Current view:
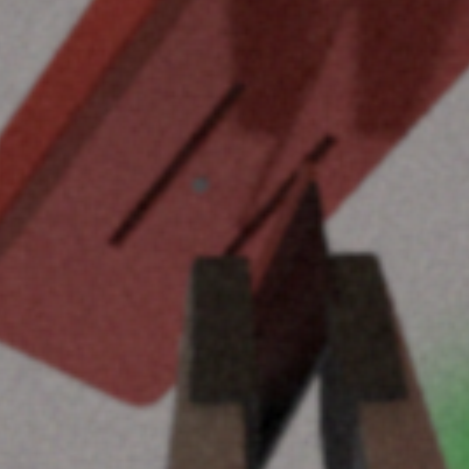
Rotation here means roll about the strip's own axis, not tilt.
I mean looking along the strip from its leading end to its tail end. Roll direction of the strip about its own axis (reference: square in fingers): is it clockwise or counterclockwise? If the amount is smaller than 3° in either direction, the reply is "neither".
counterclockwise
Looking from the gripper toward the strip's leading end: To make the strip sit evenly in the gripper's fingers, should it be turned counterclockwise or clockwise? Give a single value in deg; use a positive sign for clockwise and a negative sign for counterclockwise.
-21
